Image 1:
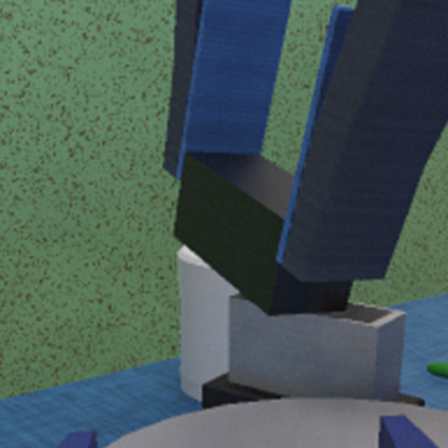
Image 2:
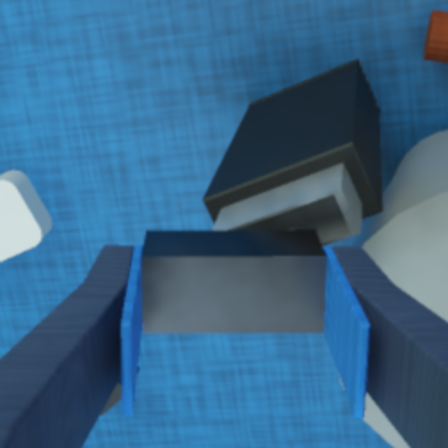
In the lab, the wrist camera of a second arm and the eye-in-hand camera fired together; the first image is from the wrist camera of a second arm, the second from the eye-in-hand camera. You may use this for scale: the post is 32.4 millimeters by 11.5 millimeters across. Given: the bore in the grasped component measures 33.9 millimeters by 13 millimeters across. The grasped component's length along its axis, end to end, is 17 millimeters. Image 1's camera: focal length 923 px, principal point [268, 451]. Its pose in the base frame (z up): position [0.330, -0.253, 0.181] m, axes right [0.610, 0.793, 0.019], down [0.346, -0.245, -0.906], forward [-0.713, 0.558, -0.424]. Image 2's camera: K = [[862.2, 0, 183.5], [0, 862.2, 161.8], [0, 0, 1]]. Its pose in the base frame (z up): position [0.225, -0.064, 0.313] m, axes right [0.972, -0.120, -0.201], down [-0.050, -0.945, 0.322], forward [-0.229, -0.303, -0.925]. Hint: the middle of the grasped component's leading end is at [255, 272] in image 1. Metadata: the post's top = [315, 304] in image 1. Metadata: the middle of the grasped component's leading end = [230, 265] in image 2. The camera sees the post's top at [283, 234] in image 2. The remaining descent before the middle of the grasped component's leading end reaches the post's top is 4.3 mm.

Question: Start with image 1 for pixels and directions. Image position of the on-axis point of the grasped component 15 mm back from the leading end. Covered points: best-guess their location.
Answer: [269, 197]

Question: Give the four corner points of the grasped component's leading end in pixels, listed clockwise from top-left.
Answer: [172, 236], [244, 236], [345, 312], [267, 317]

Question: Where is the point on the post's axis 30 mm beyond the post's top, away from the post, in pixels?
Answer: [322, 138]

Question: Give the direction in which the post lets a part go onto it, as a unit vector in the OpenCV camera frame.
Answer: [-0.02, 0.91, 0.42]

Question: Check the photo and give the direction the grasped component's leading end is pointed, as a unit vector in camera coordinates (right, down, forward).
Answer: [-0.19, 0.84, 0.51]

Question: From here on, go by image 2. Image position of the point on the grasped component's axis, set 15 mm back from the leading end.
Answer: [233, 291]

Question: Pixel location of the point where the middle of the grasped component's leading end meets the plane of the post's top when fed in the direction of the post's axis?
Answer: [233, 257]

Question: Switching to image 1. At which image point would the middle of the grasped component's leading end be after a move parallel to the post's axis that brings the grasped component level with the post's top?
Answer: [254, 294]

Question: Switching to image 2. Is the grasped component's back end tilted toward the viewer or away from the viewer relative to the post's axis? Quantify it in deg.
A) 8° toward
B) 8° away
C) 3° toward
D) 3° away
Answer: A

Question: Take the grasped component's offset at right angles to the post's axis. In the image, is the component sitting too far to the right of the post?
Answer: No

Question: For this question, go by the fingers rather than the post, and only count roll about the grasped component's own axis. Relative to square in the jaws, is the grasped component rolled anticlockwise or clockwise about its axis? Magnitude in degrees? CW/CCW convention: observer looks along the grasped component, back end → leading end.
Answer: Anticlockwise, 1°

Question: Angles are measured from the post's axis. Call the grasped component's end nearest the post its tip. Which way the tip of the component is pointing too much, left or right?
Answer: It points too much to the left.

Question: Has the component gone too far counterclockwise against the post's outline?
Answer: No

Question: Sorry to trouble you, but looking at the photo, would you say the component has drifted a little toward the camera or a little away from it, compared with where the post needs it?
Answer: away

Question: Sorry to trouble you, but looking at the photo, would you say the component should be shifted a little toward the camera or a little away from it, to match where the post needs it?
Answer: toward
